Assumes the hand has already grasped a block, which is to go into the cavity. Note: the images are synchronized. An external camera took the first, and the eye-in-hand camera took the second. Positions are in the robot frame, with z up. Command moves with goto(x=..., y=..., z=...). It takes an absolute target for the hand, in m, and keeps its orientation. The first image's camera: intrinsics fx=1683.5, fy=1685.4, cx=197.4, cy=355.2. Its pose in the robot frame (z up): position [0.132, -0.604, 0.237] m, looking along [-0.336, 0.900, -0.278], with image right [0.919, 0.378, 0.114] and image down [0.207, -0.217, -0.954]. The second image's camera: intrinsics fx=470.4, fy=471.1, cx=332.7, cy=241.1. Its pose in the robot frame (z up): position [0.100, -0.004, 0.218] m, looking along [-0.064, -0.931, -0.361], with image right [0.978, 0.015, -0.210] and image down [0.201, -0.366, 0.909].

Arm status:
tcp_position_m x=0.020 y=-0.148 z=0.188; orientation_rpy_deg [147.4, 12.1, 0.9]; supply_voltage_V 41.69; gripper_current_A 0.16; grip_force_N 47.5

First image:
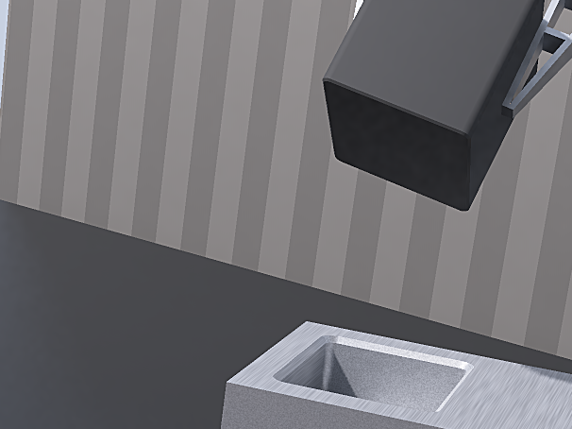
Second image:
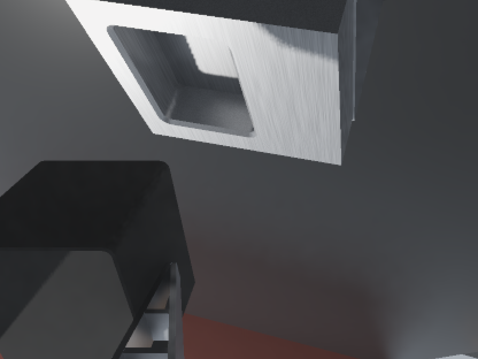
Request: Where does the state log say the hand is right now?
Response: x=0.020 y=-0.148 z=0.188
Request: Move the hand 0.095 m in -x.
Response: goto(x=-0.075, y=-0.148, z=0.188)
